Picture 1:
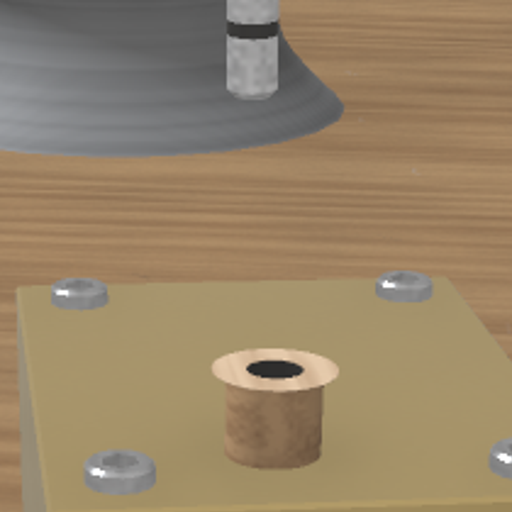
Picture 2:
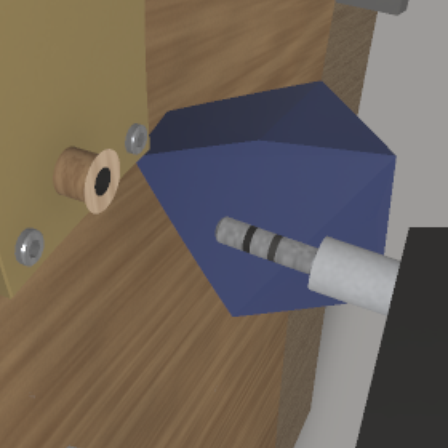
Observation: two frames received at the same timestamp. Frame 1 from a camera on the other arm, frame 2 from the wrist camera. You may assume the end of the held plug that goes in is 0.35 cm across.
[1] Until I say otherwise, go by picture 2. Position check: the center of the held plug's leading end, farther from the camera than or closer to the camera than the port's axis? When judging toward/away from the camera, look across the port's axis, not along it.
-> Closer

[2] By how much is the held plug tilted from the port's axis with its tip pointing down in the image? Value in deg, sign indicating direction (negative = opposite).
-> -3

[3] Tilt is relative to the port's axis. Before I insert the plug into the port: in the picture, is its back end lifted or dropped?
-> Dropped
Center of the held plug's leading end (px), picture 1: (252, 95)
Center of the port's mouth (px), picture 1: (275, 369)
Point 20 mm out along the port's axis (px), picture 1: (283, 92)
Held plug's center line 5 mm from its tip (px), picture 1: (252, 21)
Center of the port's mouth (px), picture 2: (102, 181)
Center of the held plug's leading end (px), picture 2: (219, 228)
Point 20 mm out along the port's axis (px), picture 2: (226, 217)
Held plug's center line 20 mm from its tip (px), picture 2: (363, 278)
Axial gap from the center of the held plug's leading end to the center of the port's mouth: 20 mm
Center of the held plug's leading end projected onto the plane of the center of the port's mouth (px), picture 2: (94, 190)
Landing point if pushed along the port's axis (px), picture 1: (245, 371)
